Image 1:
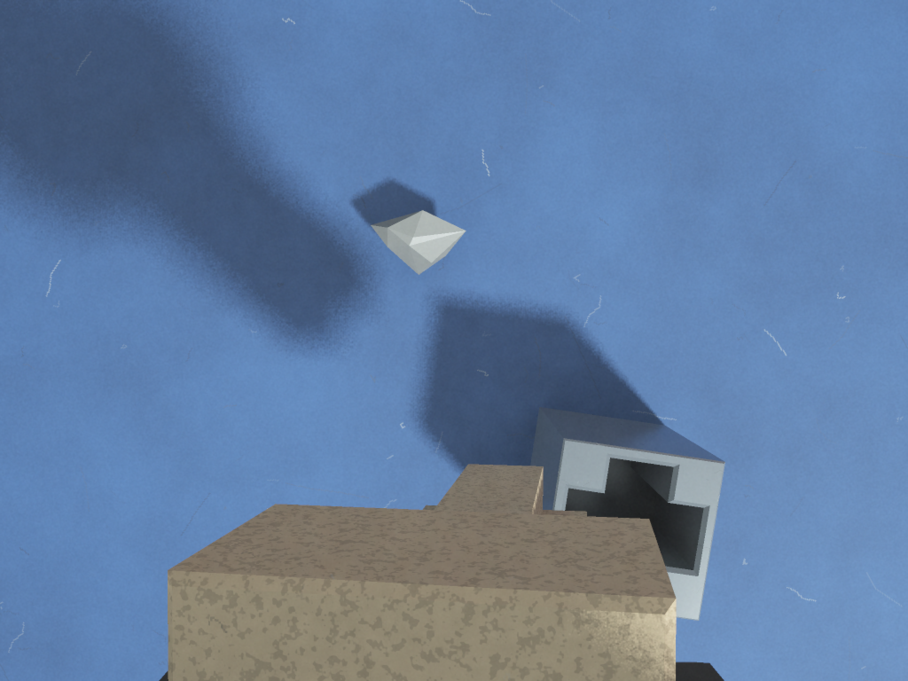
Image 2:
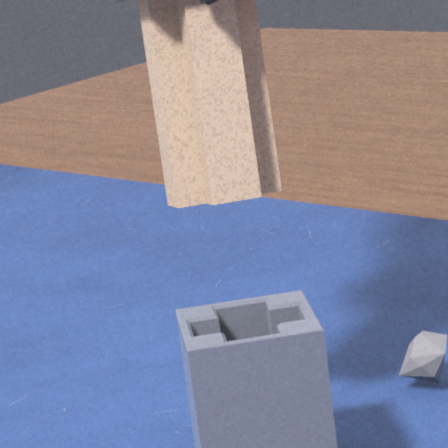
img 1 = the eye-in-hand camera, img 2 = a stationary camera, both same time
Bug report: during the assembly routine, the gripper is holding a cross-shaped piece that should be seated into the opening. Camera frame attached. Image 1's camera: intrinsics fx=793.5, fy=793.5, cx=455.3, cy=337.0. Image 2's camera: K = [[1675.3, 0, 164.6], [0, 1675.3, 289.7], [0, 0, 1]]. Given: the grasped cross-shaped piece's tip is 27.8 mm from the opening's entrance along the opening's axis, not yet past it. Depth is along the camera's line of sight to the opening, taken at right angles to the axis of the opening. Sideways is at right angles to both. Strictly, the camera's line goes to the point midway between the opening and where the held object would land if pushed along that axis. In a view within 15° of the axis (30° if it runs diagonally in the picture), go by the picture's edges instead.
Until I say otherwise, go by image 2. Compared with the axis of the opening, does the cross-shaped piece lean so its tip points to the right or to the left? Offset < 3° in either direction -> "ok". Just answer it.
ok
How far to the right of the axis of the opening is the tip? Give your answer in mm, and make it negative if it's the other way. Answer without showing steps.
-2.0
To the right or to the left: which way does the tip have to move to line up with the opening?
right
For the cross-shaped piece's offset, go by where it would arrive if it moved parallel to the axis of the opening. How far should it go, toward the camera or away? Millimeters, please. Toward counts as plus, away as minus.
+31.5 mm
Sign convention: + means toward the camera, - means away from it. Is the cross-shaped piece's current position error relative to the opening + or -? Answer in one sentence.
The error is -.
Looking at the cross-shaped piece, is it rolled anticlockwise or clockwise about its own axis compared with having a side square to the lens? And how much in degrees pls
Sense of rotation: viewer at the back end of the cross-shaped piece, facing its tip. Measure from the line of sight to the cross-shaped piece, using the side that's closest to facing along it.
anticlockwise, 13°
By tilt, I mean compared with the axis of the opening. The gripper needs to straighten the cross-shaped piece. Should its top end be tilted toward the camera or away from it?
toward
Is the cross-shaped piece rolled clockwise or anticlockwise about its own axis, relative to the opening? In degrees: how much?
anticlockwise, 8°
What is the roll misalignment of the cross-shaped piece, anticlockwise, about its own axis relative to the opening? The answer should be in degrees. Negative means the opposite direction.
8
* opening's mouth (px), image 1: (632, 530)
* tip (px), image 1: (505, 545)
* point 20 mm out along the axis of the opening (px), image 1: (653, 558)
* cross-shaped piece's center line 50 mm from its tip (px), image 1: (470, 651)
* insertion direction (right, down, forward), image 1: [0.00, -0.05, 1.00]
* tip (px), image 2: (224, 198)
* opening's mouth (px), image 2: (246, 318)
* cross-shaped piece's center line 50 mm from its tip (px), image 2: (200, 29)
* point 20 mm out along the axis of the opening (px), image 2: (238, 251)
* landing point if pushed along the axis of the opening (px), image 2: (235, 286)
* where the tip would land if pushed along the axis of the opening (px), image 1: (497, 507)
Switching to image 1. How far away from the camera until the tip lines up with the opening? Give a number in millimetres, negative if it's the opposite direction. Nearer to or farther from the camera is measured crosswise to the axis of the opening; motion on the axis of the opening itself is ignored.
18.5
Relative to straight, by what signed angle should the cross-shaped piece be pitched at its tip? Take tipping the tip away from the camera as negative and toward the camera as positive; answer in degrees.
+5°
